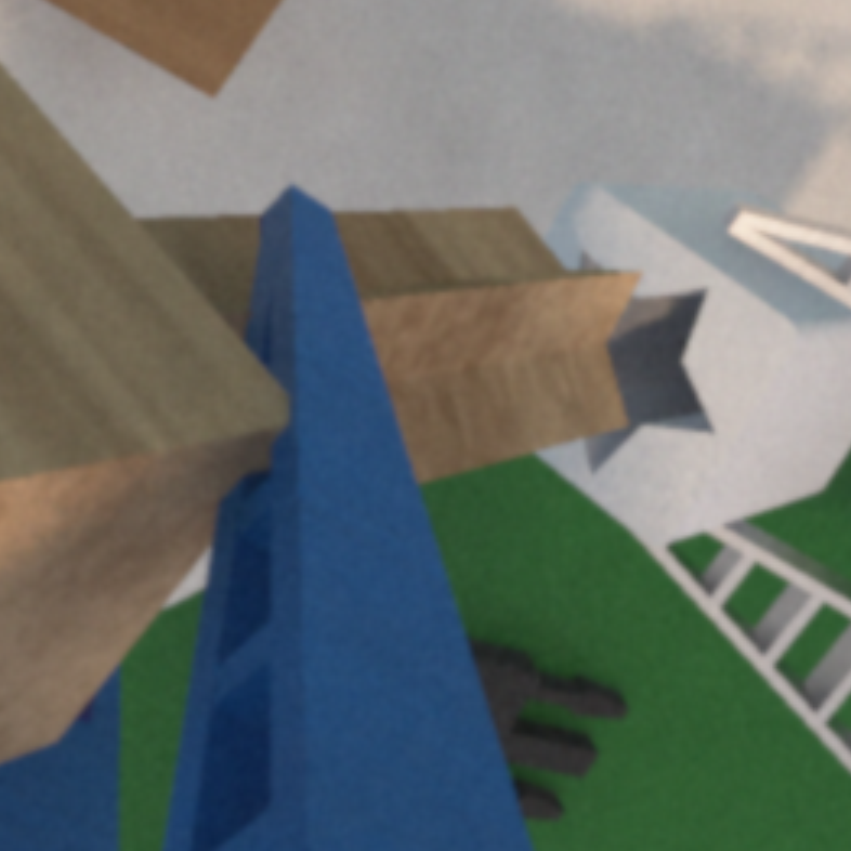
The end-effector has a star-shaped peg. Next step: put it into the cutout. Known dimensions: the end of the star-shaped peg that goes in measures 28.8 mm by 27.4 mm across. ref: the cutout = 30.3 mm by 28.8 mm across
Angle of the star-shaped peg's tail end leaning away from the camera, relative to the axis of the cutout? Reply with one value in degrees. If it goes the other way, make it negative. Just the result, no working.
-0.3

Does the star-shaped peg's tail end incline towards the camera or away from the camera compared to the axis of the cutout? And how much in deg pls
Towards, 0.3 deg

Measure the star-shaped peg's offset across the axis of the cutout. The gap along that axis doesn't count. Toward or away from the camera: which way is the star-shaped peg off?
Toward the camera

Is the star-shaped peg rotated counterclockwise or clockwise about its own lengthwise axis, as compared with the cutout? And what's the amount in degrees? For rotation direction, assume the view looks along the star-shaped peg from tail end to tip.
Clockwise, 9.5 deg

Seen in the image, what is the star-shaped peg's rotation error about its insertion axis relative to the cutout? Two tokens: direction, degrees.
clockwise 9.5

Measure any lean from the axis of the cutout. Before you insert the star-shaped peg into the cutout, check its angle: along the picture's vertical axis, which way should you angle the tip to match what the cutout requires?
Down

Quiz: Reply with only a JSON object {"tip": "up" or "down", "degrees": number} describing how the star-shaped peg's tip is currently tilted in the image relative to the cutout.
{"tip": "up", "degrees": 1.7}

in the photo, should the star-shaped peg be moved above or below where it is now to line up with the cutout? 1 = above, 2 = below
2

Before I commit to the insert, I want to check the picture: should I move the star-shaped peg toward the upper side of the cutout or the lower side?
Move it toward the lower side in the picture.

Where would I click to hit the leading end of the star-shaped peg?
(540, 333)

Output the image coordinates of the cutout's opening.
(620, 361)

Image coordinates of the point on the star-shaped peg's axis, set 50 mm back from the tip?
(298, 371)

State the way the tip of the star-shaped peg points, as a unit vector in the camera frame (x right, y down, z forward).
[0.55, -0.03, 0.84]

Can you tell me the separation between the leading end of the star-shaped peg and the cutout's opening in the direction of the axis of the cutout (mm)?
29.8 mm

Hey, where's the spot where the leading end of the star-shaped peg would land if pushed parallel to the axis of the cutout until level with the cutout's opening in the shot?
(646, 323)
